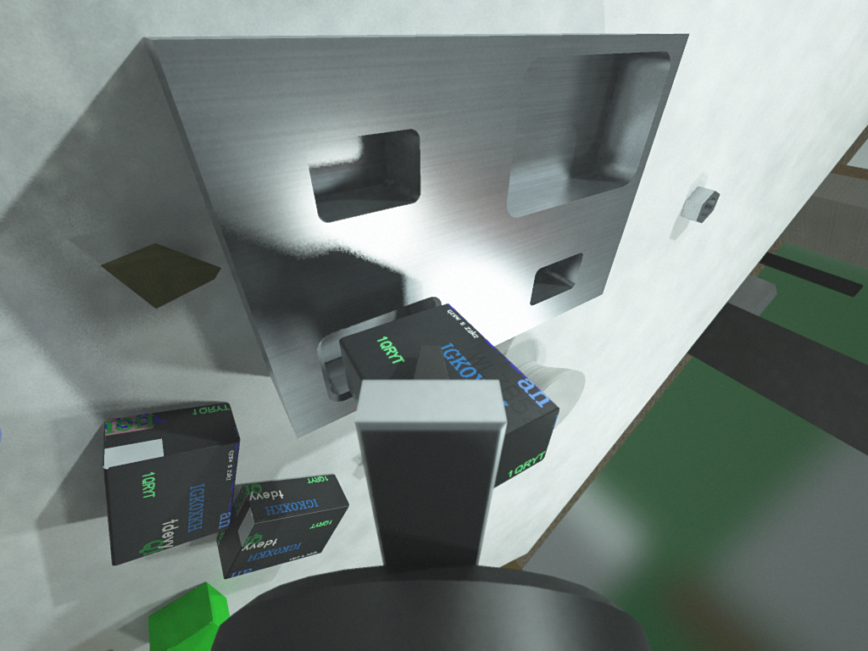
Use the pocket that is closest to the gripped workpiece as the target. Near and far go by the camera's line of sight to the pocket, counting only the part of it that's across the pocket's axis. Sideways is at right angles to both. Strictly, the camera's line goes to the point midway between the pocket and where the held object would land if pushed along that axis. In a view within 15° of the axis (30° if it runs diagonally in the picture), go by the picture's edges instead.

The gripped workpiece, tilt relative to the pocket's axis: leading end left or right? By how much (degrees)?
3.4 deg right

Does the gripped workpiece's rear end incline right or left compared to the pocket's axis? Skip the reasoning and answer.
Left

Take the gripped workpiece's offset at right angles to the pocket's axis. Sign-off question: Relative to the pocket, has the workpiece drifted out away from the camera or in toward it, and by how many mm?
In toward the camera, 7.9 mm

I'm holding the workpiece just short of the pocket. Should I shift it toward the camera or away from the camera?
I should shift it away from the camera.

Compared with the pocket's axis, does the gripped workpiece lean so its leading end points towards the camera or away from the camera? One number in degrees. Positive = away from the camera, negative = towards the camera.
+1.8
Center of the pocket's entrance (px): [386, 349]
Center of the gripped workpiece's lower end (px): [399, 345]
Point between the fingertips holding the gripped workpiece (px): [430, 384]
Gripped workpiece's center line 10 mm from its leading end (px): [411, 361]
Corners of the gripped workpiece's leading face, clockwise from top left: [338, 338], [449, 301], [448, 351], [348, 389]
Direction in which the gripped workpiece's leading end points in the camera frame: [-0.49, -0.54, 0.69]
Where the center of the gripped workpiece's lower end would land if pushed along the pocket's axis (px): [386, 331]
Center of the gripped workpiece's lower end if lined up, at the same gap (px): [399, 363]
